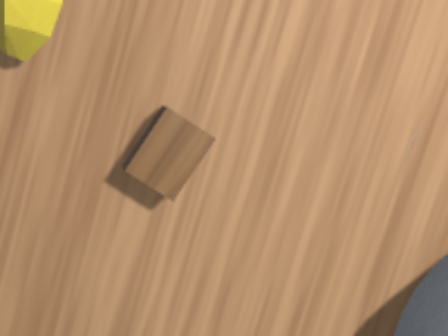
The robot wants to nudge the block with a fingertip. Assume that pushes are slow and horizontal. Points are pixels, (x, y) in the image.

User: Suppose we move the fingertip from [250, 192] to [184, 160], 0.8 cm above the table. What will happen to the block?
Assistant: It slides along with almost no turn.

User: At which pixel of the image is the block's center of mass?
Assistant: [167, 152]
